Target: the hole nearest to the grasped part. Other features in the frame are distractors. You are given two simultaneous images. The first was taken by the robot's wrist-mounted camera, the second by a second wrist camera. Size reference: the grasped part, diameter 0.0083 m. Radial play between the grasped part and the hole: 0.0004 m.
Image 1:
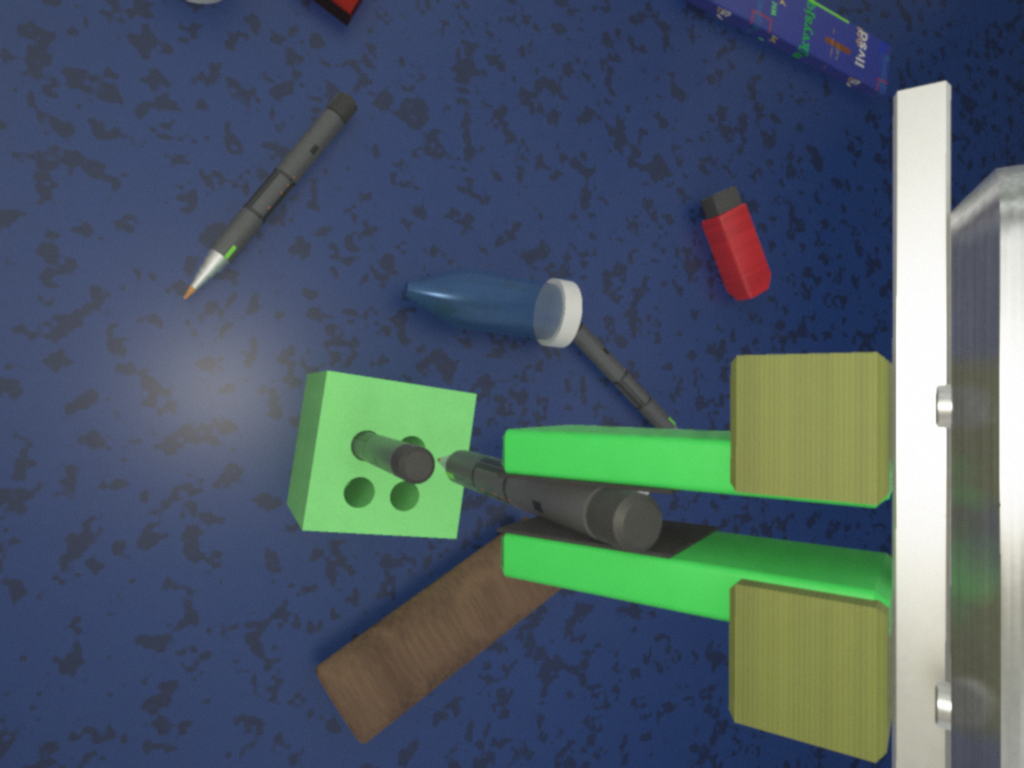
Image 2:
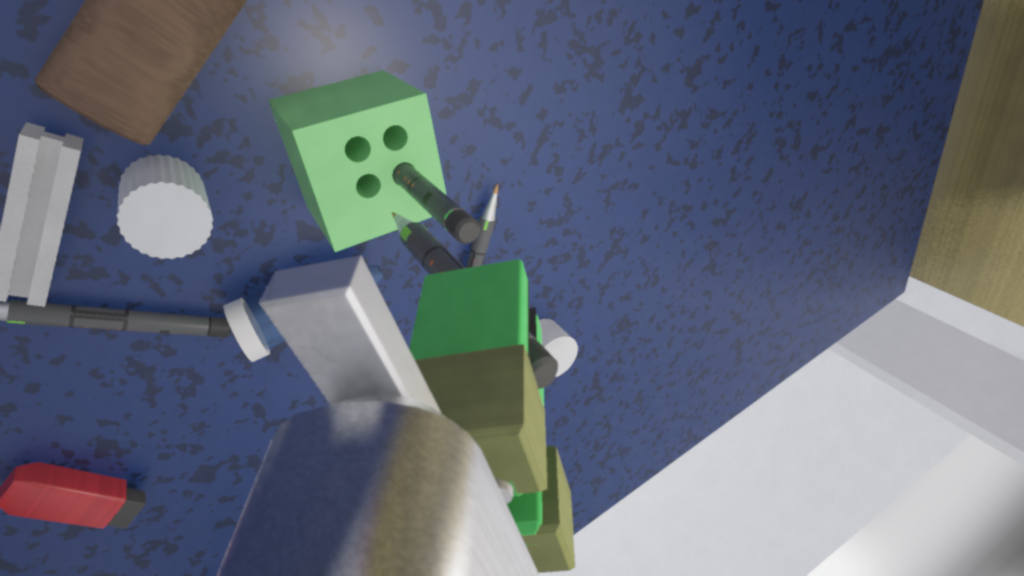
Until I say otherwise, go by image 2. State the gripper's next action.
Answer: It's lined up and straight, so guide it straight in.
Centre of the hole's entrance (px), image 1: (411, 450)
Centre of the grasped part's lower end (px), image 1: (438, 459)
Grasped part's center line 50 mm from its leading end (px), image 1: (517, 484)
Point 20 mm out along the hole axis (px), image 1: (431, 457)
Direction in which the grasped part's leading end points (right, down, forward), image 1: [-0.42, 0.01, 0.91]
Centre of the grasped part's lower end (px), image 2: (392, 213)
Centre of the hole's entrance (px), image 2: (368, 186)
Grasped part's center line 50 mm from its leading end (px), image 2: (458, 284)
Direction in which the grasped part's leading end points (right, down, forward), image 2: [-0.49, -0.47, 0.74]
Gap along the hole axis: 2.62 cm
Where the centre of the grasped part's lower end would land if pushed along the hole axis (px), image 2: (368, 186)
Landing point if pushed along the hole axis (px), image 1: (411, 451)
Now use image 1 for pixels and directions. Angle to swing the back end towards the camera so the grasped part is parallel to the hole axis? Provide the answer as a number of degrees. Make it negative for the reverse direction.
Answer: 0
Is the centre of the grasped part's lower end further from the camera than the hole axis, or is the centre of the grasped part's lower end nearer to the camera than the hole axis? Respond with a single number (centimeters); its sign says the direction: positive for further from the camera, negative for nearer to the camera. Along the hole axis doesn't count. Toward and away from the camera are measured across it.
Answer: +0.01
